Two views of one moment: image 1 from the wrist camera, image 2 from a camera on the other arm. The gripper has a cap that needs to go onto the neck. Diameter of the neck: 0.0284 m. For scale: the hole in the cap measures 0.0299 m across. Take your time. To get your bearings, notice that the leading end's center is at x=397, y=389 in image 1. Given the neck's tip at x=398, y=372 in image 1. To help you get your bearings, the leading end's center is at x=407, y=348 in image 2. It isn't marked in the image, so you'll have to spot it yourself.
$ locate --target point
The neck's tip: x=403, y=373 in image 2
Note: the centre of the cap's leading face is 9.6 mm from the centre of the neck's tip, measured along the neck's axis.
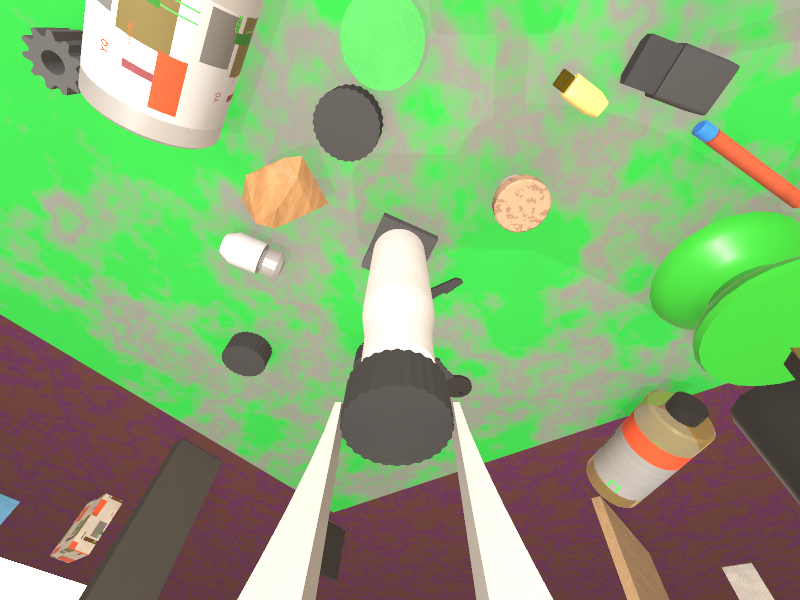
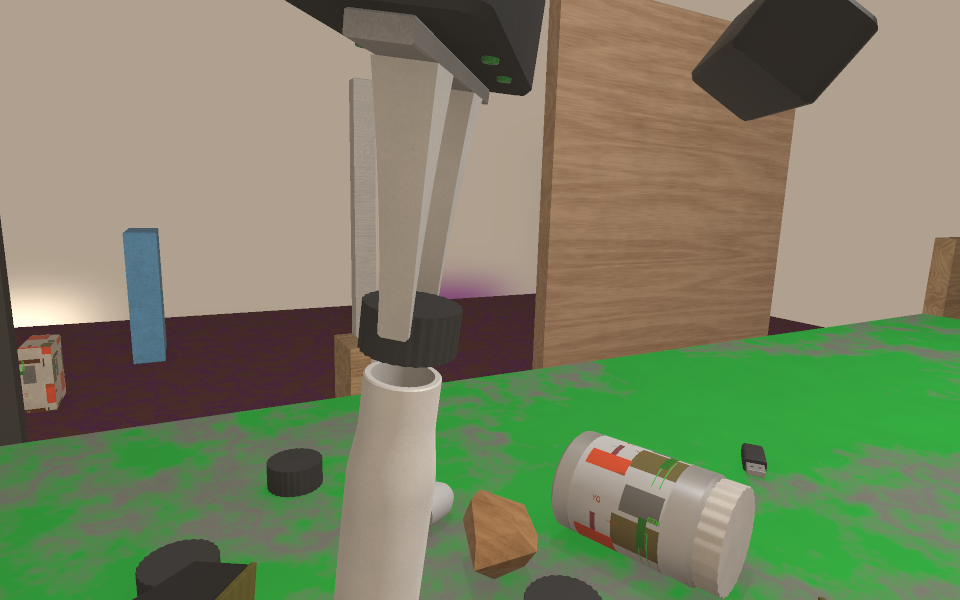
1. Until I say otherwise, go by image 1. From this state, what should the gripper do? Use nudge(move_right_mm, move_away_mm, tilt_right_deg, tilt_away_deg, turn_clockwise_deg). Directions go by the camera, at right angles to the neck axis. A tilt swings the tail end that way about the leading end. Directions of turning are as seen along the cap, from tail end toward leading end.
nudge(0.2, 0.5, 0, 0, 0)
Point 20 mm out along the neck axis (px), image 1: x=397, y=413
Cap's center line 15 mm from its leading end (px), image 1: x=397, y=423
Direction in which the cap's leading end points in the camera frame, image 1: [0.00, -0.48, 0.88]
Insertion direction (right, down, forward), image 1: [0.00, -0.48, 0.88]
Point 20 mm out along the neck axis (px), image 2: x=409, y=321
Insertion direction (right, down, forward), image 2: [-0.14, 0.96, 0.25]
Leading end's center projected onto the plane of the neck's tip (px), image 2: x=404, y=373
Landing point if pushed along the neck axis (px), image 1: x=397, y=371
